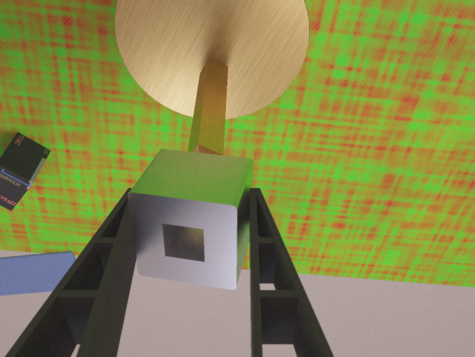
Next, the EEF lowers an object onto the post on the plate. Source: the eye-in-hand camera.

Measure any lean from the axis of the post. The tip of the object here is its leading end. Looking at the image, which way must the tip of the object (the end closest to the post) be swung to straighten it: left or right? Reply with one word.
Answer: left

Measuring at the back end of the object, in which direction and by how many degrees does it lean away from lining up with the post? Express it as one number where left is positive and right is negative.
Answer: +12°

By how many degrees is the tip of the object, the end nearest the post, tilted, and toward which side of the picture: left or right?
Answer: 12° to the right

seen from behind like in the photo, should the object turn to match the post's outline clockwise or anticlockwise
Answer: clockwise

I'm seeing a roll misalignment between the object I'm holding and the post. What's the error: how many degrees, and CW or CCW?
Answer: 29° CCW

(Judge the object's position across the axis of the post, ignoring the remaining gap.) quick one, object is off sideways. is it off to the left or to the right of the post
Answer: to the right

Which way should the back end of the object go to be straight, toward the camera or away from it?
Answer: Away from the camera, by 6°.

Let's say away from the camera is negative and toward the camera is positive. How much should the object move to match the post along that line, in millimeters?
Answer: -1.7 mm

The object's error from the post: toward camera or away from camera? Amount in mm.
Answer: Toward camera, 1.7 mm.

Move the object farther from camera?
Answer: Yes
